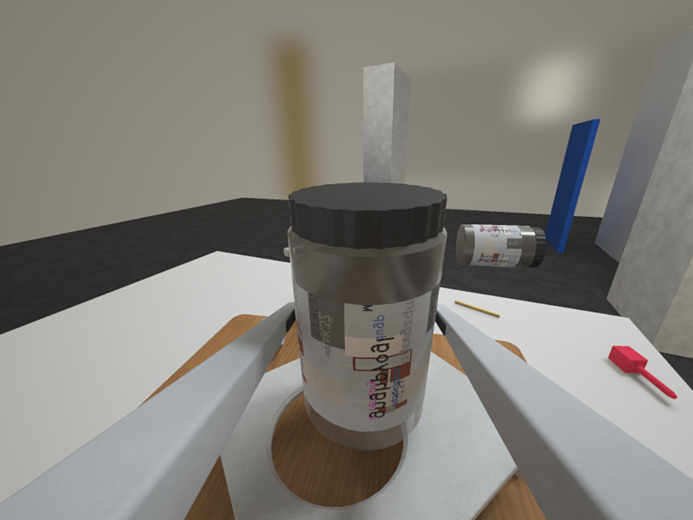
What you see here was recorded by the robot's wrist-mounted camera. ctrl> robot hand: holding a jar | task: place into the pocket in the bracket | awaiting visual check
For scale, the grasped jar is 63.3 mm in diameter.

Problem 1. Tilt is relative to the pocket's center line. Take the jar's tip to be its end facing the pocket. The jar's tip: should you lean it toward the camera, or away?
toward

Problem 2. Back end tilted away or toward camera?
toward

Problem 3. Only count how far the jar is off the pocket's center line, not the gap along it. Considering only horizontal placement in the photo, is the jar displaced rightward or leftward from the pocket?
It's displaced rightward.

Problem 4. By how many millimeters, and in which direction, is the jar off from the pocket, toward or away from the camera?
10 mm away from the camera

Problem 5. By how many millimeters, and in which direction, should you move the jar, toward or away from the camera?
10 mm toward the camera

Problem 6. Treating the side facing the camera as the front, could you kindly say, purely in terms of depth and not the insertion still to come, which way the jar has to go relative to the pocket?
Toward the front
